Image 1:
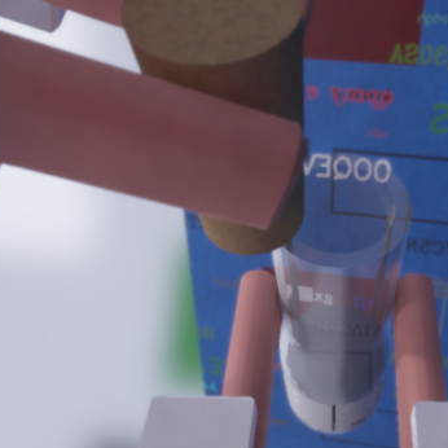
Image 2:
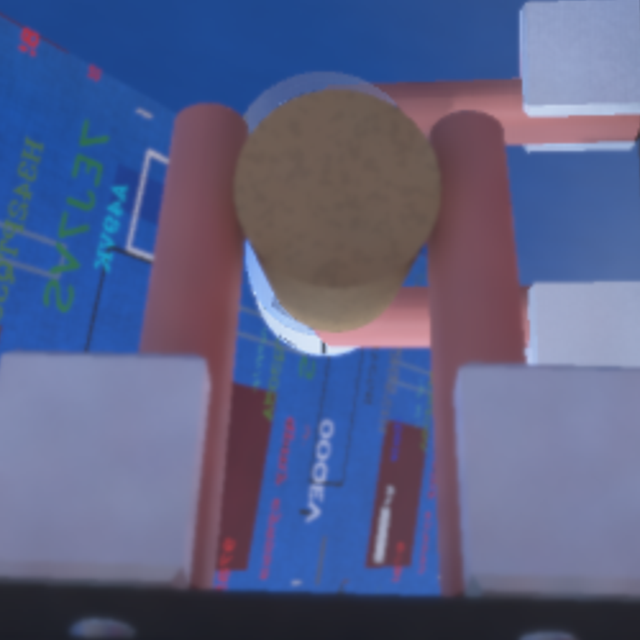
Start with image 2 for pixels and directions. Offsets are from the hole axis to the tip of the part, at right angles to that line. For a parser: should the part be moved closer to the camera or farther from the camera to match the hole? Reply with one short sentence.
It should be moved farther from the camera.

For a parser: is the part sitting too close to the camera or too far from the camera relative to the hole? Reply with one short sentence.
It is too close to the camera.

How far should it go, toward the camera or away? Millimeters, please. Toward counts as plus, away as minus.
-16.0 mm

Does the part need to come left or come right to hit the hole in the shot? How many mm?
Left, 1.7 mm

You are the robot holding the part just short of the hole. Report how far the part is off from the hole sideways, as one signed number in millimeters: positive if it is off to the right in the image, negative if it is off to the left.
+1.7 mm
